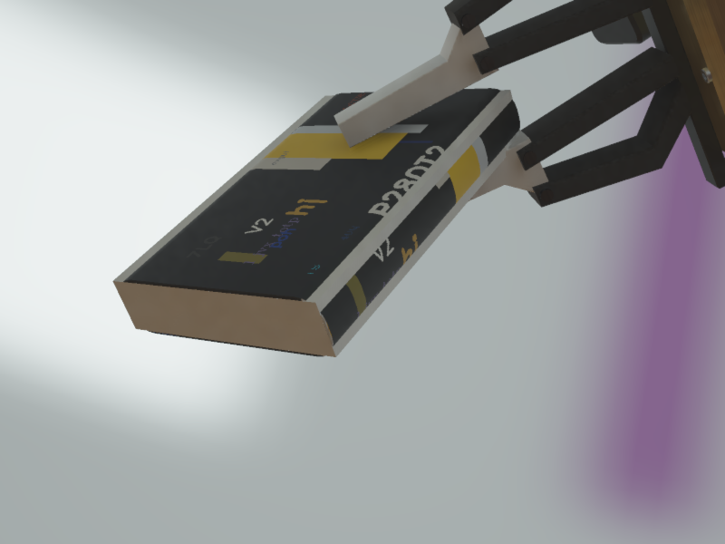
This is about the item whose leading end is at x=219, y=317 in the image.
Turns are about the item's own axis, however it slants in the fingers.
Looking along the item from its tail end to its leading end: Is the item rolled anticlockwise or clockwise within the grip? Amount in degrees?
Anticlockwise, 11.7 degrees
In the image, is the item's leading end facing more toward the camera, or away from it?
Toward
